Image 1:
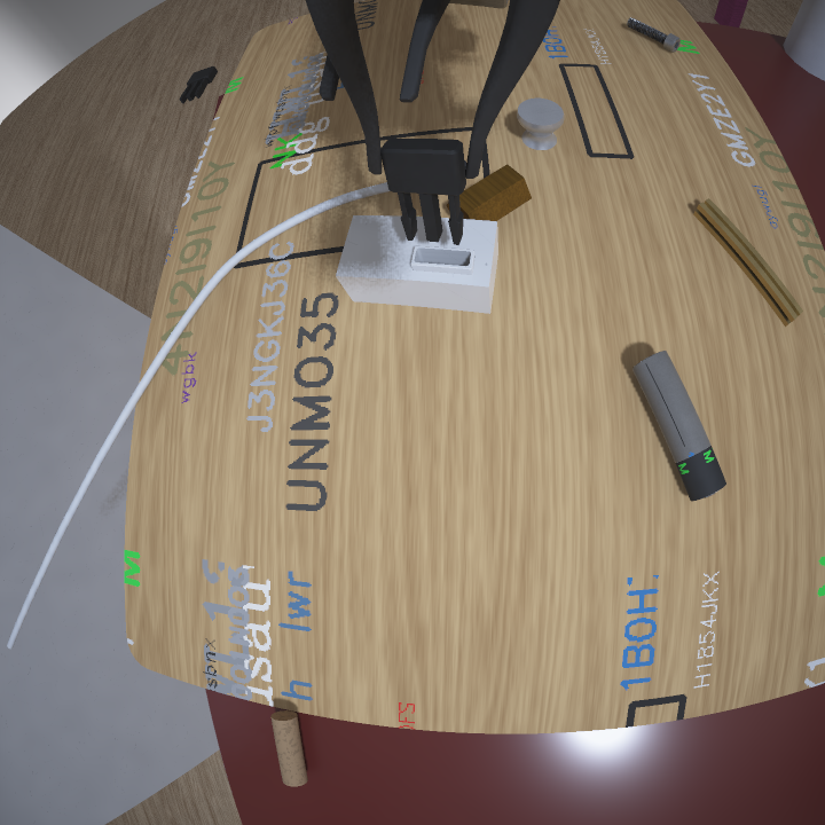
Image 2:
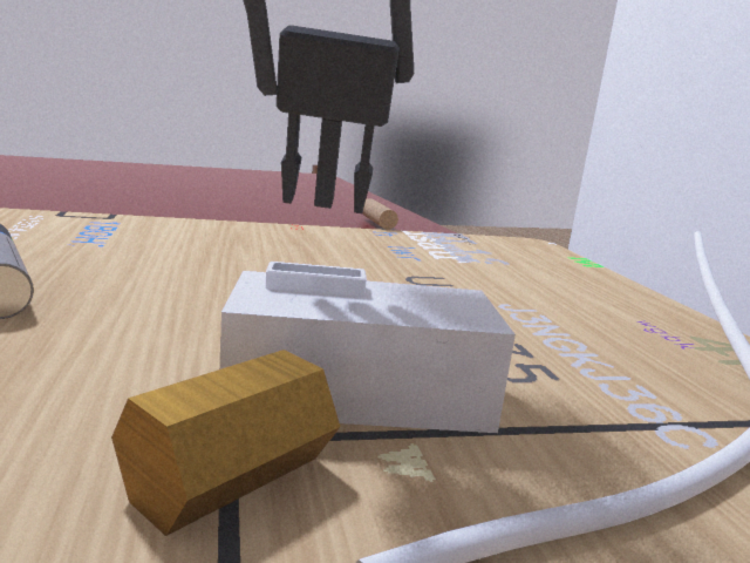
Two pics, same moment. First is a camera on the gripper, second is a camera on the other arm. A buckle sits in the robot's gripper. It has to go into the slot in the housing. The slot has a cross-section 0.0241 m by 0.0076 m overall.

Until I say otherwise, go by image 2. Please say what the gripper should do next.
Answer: Swing the buckle's rear end 15° away from the camera, pivoting on its lower end. Turn it 4° counterclockwise, as seen from its rear end. Move the buckle 2 mm toward the camera. Then slide it straight in.

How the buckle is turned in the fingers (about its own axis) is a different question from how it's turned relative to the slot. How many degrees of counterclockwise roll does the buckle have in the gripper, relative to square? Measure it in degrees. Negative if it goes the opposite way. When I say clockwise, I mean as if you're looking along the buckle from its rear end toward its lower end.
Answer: -15

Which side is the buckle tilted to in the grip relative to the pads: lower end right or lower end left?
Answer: Left

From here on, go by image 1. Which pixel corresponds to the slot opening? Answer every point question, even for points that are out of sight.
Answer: (442, 256)

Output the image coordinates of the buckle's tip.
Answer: (435, 237)

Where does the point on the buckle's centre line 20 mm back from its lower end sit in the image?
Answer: (428, 196)

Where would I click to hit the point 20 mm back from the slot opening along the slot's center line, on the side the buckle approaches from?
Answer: (435, 230)

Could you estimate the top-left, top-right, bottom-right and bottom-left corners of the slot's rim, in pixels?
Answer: (416, 247), (471, 251), (469, 266), (413, 262)

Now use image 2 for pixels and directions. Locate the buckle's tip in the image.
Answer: (324, 203)

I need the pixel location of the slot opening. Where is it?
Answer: (317, 269)

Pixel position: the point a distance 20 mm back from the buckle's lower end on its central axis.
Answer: (331, 130)

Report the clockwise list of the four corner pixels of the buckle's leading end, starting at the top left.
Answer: (286, 192), (363, 203), (362, 214), (282, 202)

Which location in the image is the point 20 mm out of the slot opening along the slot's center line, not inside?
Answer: (323, 196)

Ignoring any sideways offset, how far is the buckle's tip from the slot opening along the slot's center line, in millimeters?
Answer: 18 mm

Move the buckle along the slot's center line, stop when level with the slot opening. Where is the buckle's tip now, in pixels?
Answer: (318, 267)

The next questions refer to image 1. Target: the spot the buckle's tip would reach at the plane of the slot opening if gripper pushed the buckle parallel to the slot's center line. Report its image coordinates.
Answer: (441, 260)
